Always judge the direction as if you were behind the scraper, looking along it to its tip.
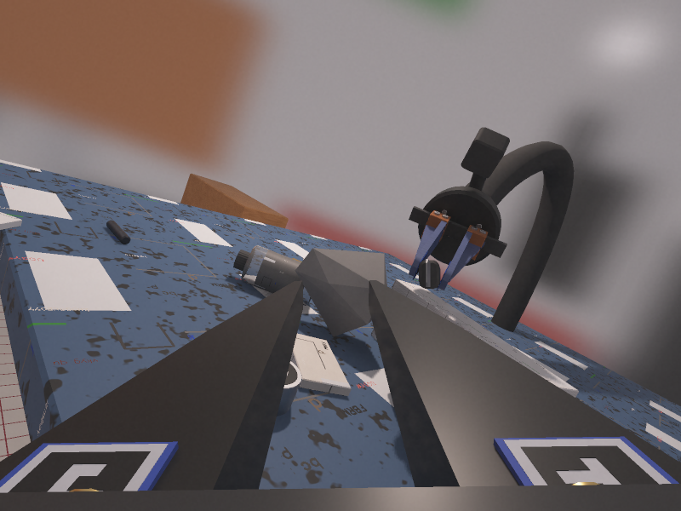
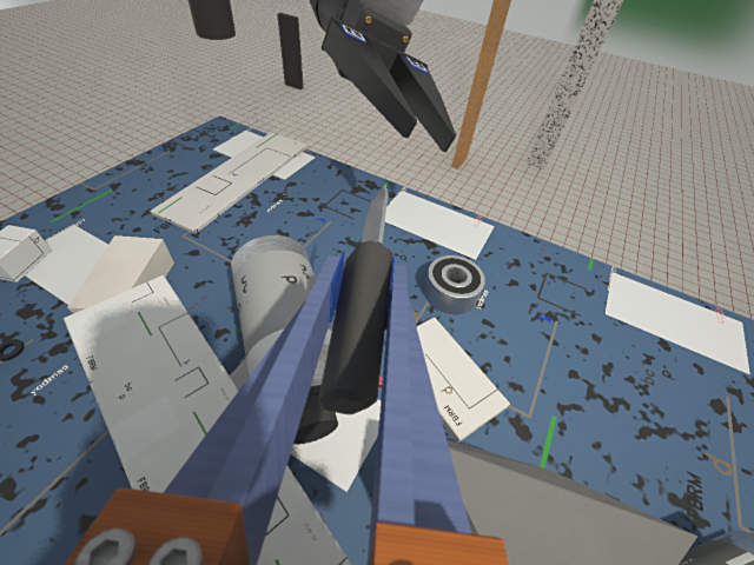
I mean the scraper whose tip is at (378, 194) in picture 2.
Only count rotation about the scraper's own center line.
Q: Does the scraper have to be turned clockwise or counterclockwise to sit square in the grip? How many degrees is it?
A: 25° counterclockwise
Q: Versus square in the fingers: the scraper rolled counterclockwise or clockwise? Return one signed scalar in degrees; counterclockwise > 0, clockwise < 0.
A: -25
